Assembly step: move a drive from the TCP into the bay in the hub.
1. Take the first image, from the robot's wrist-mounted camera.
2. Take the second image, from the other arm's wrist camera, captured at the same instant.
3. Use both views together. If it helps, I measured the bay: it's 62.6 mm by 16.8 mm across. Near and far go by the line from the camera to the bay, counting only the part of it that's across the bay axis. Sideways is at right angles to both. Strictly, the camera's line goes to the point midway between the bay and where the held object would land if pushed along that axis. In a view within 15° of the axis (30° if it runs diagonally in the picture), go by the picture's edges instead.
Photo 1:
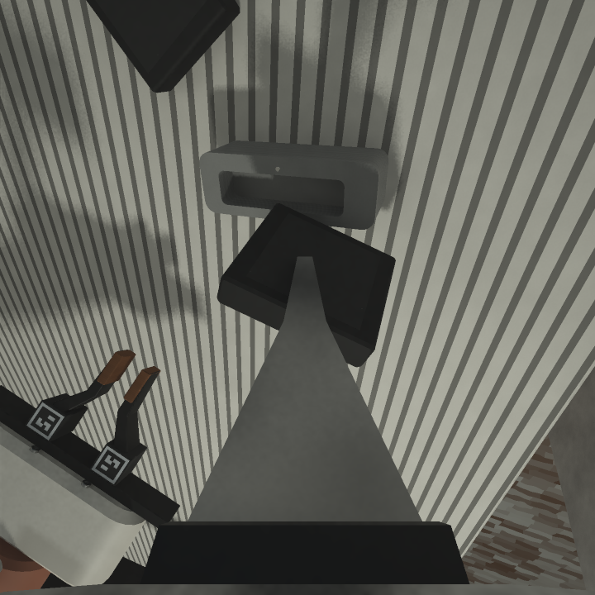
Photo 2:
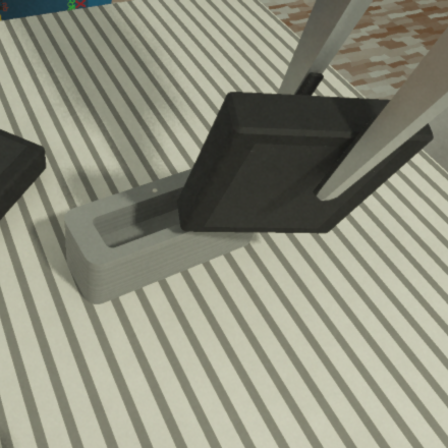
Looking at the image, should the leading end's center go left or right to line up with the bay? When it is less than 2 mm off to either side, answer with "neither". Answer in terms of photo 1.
Left
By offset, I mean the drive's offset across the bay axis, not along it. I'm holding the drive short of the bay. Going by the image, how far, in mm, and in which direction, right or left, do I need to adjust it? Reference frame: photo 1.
27.1 mm, left
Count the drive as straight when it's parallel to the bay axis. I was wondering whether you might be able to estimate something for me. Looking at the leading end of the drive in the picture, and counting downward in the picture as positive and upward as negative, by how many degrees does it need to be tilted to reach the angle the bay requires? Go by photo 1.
+10°
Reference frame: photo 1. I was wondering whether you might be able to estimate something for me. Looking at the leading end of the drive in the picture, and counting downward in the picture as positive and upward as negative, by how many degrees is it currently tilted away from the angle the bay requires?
-10°
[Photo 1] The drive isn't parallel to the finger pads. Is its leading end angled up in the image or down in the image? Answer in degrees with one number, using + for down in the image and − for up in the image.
-12
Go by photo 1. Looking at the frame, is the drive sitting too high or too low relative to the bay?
Too low
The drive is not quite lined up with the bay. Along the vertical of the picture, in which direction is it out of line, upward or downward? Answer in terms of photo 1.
Downward
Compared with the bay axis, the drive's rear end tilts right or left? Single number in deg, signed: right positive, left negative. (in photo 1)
0
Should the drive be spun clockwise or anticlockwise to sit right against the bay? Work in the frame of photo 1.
anticlockwise
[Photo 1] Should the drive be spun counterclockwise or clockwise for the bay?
Counterclockwise
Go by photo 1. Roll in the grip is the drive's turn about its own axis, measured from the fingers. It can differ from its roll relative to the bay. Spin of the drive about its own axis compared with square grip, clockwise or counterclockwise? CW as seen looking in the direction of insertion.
Clockwise
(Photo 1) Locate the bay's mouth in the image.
(279, 193)
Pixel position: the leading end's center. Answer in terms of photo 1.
(331, 241)
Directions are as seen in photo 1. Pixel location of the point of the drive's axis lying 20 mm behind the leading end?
(319, 266)
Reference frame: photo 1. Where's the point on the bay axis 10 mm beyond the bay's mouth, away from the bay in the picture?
(270, 199)
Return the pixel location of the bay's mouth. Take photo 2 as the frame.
(168, 209)
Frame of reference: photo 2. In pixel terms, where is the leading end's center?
(252, 217)
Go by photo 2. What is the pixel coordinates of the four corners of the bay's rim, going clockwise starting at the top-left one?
(90, 219), (220, 174), (242, 200), (108, 249)
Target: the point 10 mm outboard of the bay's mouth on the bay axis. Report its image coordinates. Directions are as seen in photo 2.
(172, 192)
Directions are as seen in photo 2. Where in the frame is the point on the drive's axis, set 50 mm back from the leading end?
(321, 128)
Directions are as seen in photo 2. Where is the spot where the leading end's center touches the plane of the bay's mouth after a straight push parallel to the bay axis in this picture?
(250, 222)
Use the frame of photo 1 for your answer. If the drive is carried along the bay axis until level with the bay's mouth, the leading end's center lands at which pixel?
(333, 238)
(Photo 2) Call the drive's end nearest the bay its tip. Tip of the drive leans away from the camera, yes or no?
Yes
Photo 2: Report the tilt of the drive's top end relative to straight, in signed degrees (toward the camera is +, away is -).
+7°
